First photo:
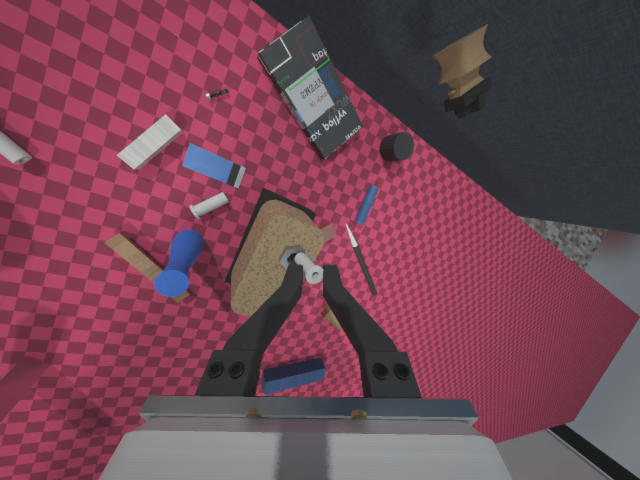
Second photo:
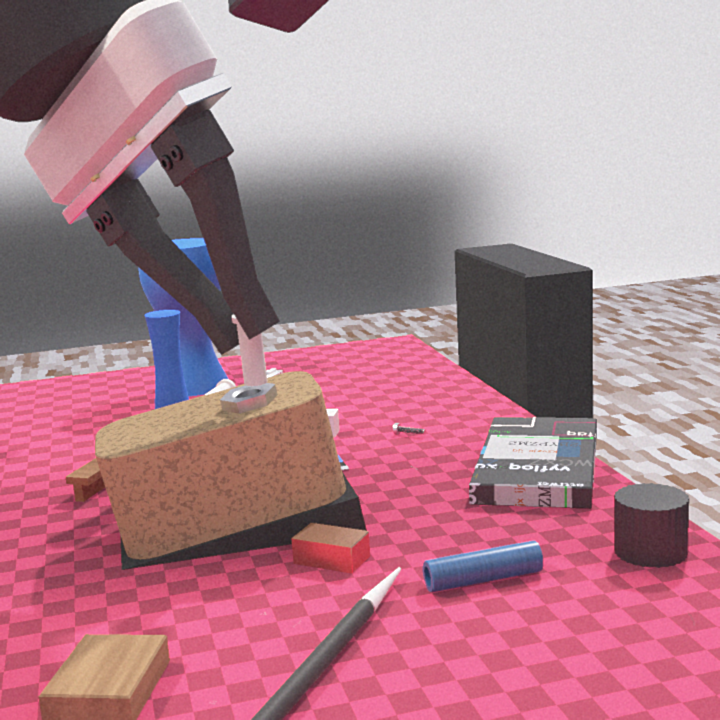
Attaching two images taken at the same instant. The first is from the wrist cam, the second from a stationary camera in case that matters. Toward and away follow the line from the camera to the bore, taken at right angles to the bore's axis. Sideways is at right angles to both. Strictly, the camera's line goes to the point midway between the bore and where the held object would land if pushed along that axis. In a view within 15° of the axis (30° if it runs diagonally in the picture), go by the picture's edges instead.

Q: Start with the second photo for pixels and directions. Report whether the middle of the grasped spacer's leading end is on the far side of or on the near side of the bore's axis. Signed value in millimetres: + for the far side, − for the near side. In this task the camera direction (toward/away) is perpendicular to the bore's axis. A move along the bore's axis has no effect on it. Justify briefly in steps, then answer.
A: The second photo: tip at [255, 382], bore at [247, 391]
The first photo: tip at [300, 258], bore at [294, 259]
Let g be the gap along the axis, d the offset away from the second photo's camera, and s the offset to the right in the second photo
s ≈ 4.0 mm
In the second photo it looks 2.6 mm out along the axis: 0.96 g + 0.28 d = 2.6
In the first photo it looks 0.8 mm out along the axis: 0.55 g - 0.66 d - 0.52 s = 0.8
Solving: g = 3.2 mm, d = -1.7 mm
So: -1.7

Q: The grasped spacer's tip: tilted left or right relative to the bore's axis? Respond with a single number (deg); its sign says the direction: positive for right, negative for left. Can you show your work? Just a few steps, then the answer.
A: Tip at [255, 382]
10 mm back along its center line: [252, 357]
If it were straight, that would be at [249, 358]
The difference has a component of 3.5 px right
At about 2.63 px/mm, that's 3.5 / 2.63 = 1.3 mm
Its tail end leans asin(1.3 / 10) = 7° that way, so its tip points left
So: -7
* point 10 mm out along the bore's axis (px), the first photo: [298, 267]
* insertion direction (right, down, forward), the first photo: [-0.31, -0.42, 0.85]
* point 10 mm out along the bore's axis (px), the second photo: [241, 367]
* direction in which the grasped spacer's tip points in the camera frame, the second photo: [0.09, 0.95, 0.29]
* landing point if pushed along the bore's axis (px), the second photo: [257, 390]
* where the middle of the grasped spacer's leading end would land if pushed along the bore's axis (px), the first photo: [299, 256]

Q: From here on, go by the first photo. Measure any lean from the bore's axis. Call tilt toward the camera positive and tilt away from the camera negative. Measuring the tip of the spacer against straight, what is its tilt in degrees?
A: -4°
